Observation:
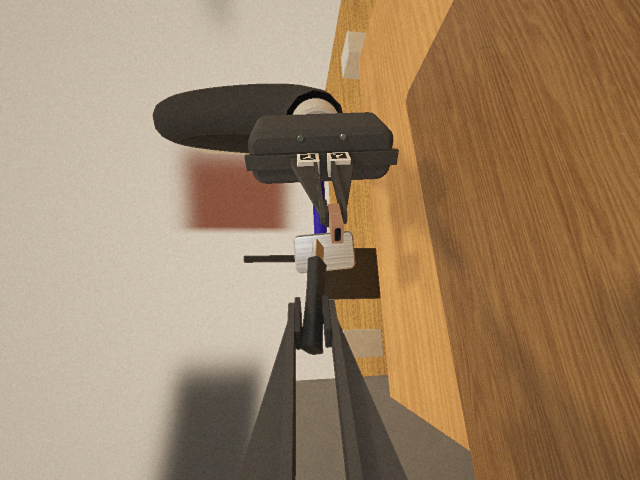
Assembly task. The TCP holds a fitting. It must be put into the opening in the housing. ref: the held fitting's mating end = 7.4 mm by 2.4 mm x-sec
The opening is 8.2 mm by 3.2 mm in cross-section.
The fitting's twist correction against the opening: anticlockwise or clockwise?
The twist correction is clockwise.
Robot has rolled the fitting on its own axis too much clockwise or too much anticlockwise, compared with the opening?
anticlockwise
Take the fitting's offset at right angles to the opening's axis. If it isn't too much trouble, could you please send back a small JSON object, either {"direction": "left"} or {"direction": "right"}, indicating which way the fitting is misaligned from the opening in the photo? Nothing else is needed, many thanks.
{"direction": "left"}
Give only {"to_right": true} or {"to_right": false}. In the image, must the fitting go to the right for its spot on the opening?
{"to_right": true}
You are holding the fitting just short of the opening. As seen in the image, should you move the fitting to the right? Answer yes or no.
Yes
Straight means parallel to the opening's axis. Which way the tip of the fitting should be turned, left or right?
It should be turned to the left.
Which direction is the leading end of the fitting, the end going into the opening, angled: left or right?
right
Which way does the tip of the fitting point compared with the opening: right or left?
Right
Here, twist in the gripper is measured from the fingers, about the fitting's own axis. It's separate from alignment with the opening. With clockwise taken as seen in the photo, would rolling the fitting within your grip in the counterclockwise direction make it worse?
Yes
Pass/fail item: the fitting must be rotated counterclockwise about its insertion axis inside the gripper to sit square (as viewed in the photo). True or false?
False
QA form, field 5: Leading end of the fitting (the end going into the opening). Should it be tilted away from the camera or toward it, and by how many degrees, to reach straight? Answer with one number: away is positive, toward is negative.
14°
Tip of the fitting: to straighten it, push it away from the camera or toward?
Away
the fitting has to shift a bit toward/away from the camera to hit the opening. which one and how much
away, 10 mm
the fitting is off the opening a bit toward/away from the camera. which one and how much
toward, 10 mm
